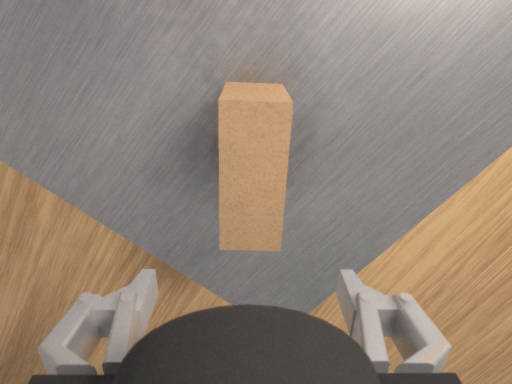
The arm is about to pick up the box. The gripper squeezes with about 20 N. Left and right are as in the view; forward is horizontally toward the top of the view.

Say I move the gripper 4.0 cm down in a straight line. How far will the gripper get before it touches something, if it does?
All the way
